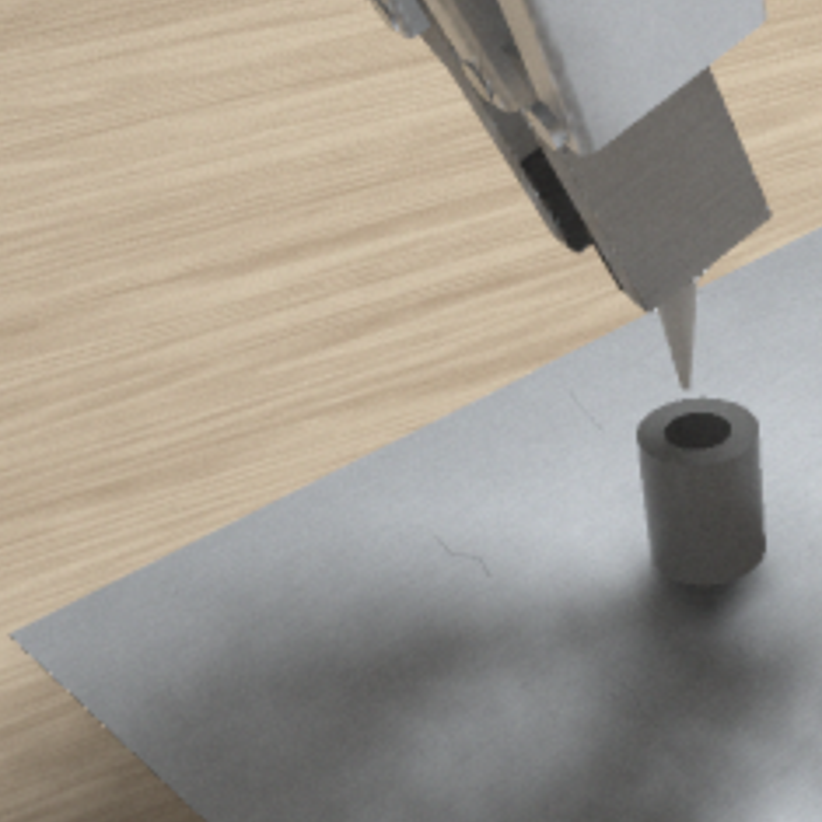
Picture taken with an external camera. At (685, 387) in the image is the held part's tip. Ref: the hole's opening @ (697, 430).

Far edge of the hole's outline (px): (696, 412)
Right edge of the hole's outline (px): (731, 428)
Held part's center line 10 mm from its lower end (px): (678, 322)
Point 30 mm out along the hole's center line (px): (680, 230)
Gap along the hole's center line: 7 mm
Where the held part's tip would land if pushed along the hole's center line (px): (690, 433)
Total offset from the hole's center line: 1 mm
